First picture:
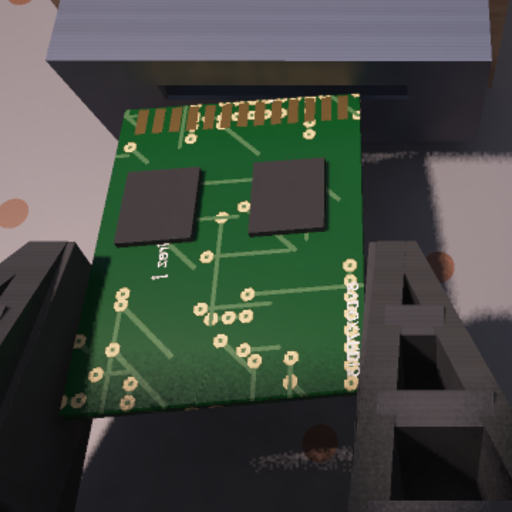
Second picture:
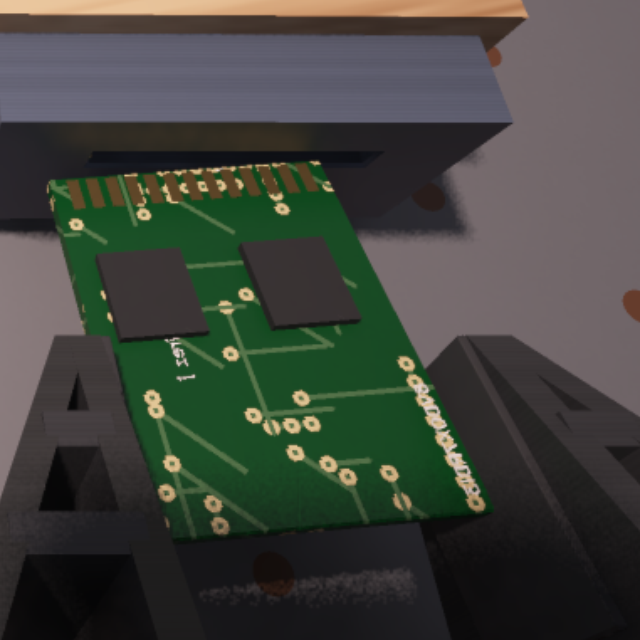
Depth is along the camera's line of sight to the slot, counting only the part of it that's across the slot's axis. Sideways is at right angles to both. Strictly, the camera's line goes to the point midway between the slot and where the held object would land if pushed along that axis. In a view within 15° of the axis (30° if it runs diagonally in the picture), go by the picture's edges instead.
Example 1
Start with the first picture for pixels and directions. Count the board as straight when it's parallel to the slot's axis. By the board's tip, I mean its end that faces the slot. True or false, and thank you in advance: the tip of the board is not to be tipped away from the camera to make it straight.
True
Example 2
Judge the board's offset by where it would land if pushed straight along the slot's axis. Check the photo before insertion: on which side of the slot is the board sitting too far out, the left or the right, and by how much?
The left, 5 mm
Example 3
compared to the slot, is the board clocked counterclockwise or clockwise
counterclockwise
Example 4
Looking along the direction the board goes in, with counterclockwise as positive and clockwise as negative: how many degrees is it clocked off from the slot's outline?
2°
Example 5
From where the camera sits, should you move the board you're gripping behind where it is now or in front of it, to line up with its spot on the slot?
In front
